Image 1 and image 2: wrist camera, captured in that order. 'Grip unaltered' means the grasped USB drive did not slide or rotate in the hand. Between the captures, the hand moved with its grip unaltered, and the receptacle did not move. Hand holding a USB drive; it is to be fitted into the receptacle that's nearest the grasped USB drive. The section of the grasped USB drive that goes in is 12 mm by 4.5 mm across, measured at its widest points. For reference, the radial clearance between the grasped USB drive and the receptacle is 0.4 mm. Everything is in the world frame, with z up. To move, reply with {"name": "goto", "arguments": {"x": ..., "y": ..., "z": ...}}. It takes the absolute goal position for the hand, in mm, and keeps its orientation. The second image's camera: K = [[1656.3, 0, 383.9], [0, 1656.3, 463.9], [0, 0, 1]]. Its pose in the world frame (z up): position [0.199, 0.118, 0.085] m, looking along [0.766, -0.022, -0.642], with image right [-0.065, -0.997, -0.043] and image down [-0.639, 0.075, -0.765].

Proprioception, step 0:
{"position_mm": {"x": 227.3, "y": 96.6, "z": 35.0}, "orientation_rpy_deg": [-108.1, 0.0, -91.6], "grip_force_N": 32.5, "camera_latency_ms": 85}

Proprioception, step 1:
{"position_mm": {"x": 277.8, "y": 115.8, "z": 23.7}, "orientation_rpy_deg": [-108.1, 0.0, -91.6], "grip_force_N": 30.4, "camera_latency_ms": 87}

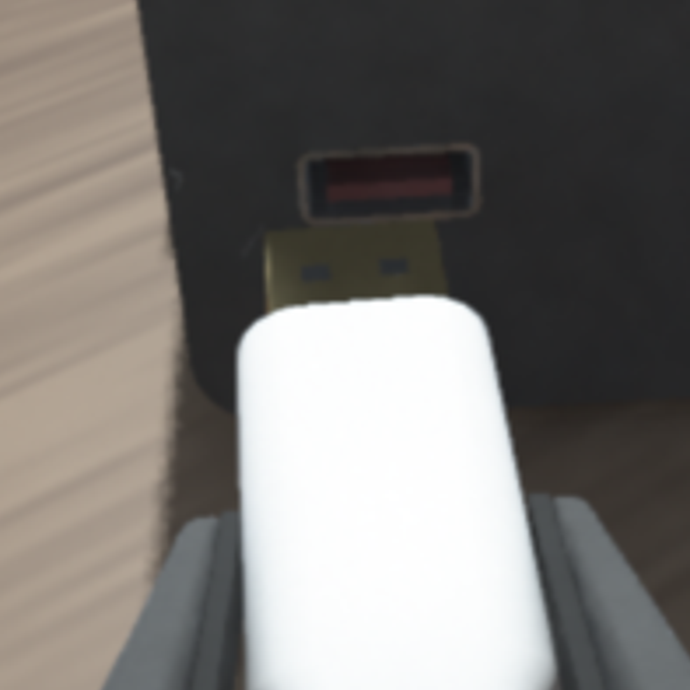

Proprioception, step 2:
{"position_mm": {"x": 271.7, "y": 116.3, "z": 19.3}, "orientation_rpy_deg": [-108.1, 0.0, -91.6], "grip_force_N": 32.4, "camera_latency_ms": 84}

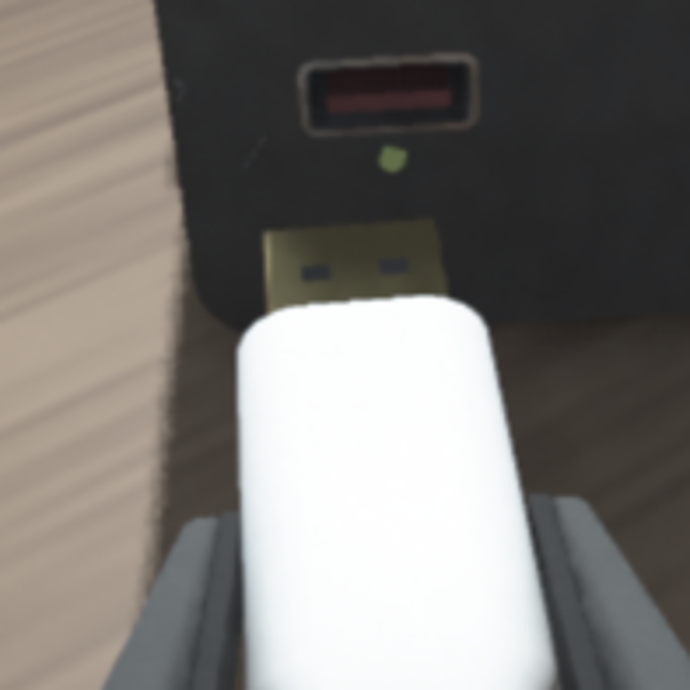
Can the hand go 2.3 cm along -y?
{"name": "goto", "arguments": {"x": 271.7, "y": 93.3, "z": 19.3}}
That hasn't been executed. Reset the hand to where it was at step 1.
{"name": "goto", "arguments": {"x": 277.8, "y": 115.8, "z": 23.7}}
